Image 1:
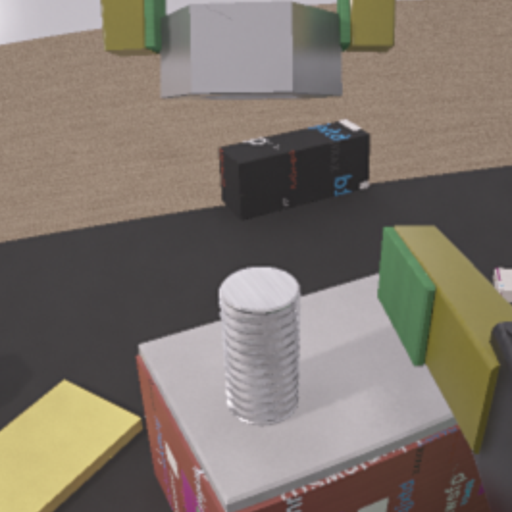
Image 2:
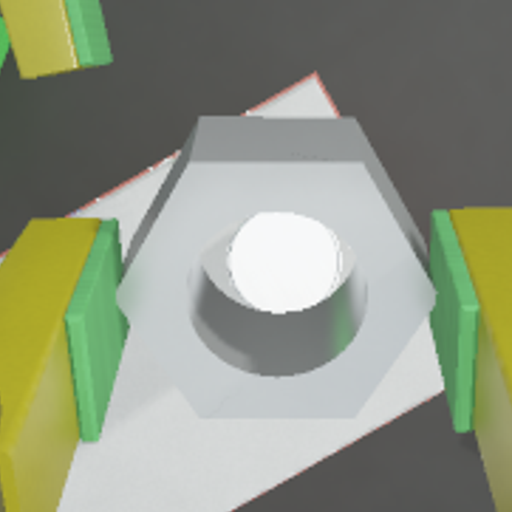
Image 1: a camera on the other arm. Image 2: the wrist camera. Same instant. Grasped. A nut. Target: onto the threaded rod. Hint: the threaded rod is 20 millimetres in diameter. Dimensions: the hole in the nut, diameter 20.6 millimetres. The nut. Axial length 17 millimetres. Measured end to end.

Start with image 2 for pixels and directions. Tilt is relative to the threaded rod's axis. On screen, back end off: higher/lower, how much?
Lower, 22°

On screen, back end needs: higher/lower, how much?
Higher, 22°

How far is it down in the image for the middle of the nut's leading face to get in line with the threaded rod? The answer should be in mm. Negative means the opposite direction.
4.8

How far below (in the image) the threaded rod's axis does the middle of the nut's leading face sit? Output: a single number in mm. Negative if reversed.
-4.8

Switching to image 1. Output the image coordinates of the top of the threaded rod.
(259, 287)

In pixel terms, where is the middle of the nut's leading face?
(250, 97)

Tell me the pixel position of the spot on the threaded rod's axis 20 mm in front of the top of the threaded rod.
(257, 214)

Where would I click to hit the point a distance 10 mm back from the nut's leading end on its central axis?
(249, 48)

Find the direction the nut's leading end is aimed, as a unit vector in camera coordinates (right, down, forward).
[0.02, 0.97, 0.23]

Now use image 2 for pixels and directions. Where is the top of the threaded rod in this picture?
(283, 261)

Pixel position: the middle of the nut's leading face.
(278, 239)

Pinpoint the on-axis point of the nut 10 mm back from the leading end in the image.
(277, 272)

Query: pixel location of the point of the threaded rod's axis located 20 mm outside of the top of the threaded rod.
(282, 267)

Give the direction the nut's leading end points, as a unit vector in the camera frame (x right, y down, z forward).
[-0.03, -0.45, 0.89]

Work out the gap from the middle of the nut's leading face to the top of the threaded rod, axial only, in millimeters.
49.8

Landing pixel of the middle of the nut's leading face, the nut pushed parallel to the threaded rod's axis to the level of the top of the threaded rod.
(282, 233)

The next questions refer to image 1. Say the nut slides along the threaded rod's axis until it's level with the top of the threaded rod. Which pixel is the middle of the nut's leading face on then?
(258, 298)
